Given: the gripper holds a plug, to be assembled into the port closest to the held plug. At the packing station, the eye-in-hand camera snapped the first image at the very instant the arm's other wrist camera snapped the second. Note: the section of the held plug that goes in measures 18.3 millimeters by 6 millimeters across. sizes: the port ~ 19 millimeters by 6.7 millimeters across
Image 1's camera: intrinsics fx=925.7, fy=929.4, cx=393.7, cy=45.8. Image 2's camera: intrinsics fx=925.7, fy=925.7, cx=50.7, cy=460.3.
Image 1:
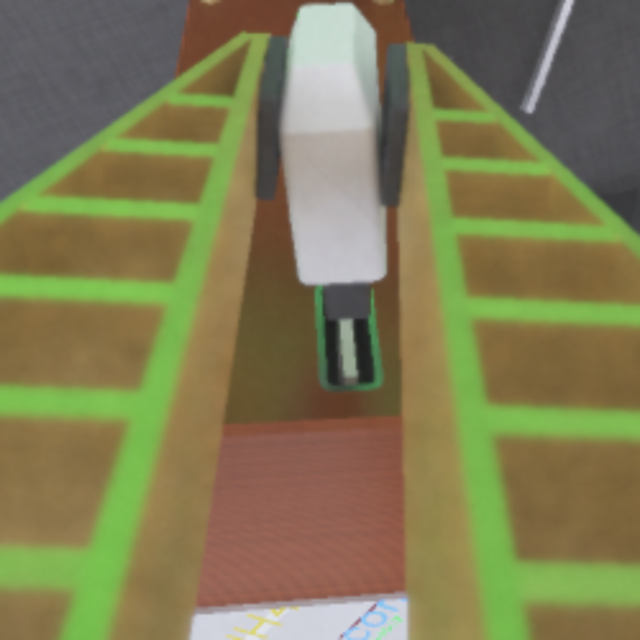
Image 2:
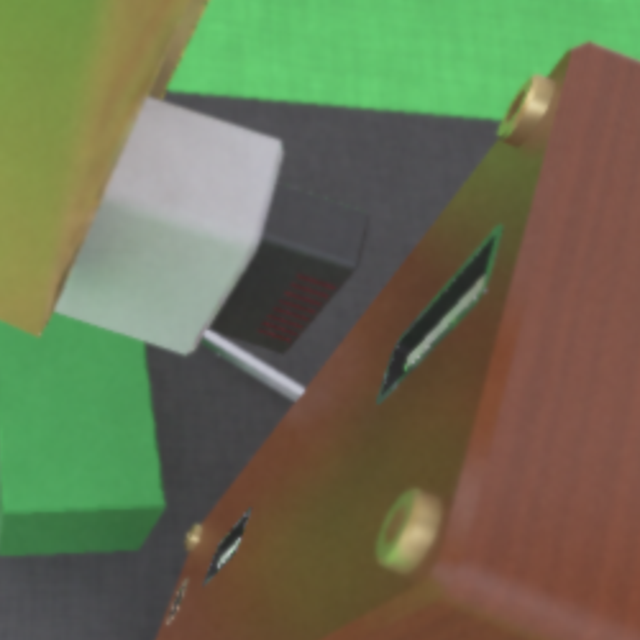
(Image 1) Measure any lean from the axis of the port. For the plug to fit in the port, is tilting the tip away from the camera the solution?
No
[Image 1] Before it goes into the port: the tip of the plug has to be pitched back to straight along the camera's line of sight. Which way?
Toward the lens
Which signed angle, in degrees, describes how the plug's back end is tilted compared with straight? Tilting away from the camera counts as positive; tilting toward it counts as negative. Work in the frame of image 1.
-3°
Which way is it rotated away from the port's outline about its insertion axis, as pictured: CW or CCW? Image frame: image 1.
CW
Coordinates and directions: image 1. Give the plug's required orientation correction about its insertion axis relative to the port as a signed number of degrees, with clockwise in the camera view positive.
-5°
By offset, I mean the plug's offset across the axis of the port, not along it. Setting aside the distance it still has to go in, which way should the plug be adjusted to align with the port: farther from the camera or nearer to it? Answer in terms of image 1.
Nearer
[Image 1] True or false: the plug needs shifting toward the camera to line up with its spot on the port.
True
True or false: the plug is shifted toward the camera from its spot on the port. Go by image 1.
False
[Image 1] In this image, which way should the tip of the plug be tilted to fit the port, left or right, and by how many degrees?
Left, 6 degrees
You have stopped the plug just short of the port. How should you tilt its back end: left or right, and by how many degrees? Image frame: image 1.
Right, 6°
